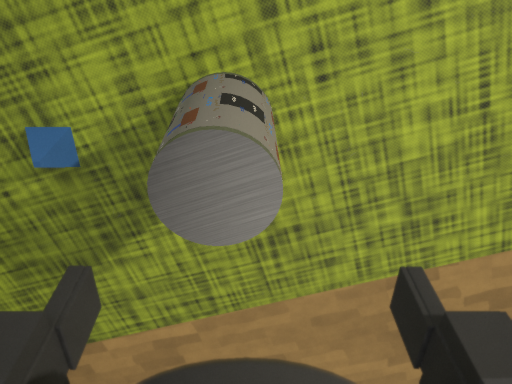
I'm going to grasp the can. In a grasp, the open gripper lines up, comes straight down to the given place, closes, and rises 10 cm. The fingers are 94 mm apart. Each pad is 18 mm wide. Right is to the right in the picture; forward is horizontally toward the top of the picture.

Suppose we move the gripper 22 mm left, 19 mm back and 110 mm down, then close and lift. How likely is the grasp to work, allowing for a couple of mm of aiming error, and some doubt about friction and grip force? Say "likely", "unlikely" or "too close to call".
likely

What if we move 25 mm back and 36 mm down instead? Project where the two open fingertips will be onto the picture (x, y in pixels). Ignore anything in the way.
(136, 269) and (357, 269)

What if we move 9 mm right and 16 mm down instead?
(138, 252) and (405, 253)

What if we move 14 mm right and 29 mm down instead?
(159, 231) and (407, 232)

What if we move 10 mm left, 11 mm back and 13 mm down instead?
(87, 282) and (351, 283)

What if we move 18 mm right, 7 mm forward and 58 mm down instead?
(180, 178) and (398, 180)

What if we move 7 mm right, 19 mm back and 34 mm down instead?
(150, 261) and (377, 262)

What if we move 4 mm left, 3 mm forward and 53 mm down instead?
(127, 191) and (348, 192)
